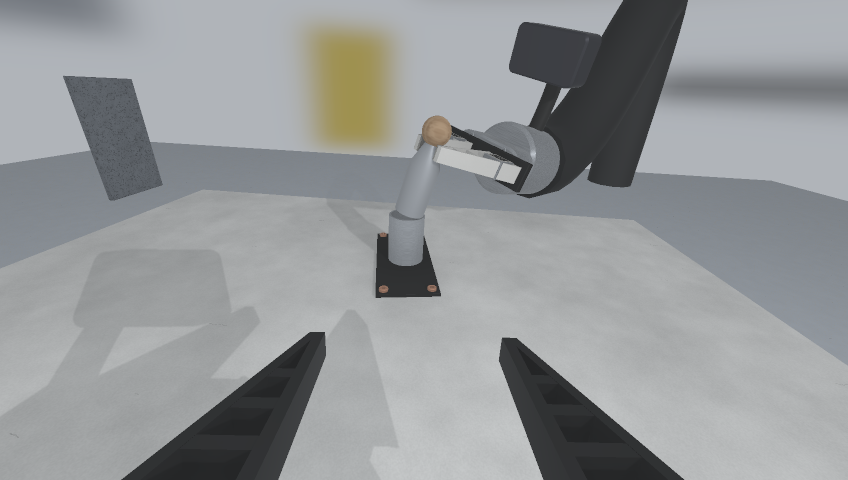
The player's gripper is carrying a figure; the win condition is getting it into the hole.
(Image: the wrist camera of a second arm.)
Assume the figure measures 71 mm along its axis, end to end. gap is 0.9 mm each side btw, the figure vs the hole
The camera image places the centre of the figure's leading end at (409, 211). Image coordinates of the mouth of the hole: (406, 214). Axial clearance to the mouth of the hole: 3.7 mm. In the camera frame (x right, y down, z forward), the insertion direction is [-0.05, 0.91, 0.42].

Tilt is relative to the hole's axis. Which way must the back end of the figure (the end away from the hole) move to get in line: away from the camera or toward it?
Away from the camera

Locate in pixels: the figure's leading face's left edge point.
(395, 207)

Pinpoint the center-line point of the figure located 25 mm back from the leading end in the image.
(419, 181)

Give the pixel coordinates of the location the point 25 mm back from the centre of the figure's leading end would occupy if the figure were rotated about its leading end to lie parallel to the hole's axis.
(410, 179)

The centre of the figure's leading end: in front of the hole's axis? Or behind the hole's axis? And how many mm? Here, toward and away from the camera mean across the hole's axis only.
Can't tell exactly from this view: somewhere between 11 mm in front and 1 mm in front. A closer look or another angle would help.

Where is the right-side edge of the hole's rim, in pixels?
(422, 214)

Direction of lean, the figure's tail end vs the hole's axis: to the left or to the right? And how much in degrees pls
16° right

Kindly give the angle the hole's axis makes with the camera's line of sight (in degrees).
70

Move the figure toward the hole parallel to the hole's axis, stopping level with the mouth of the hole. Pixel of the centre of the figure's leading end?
(409, 216)
